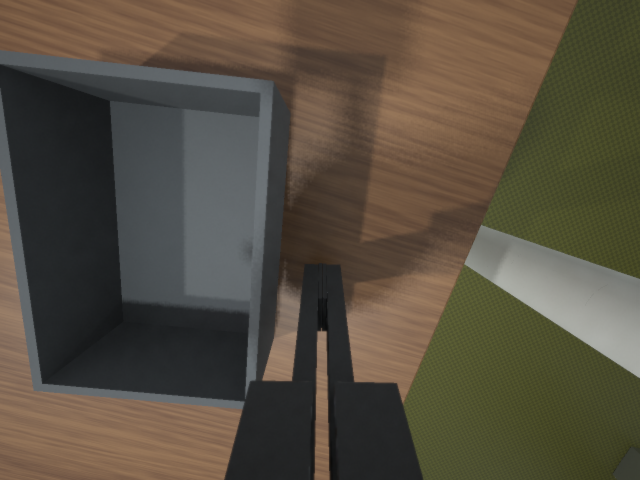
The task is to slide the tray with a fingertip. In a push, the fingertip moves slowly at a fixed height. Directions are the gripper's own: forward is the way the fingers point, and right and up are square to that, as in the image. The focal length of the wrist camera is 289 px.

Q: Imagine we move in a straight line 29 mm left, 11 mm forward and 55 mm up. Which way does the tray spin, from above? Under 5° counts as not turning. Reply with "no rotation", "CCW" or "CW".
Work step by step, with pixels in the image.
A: The push goes from [322, 278] to [266, 173].
In the image, it goes mostly up.
The center of mass is at [180, 236]. Projected to the push's height, it's at [190, 231].
The push's line passes right of the center of mass.
Pushing up, right of the center of mass, turns it counterclockwise.
Answer: CCW

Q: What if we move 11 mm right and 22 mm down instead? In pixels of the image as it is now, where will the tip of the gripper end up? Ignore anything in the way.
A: [340, 311]

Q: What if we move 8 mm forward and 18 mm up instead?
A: [322, 242]
